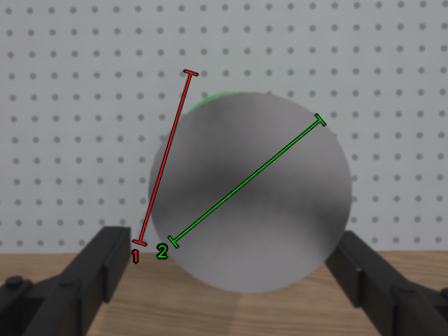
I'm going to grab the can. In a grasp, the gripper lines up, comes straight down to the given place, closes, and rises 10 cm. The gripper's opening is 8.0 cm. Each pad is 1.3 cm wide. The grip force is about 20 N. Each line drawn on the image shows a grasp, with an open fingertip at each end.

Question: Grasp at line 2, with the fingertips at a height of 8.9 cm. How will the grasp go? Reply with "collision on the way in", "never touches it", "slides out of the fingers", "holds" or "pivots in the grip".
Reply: holds
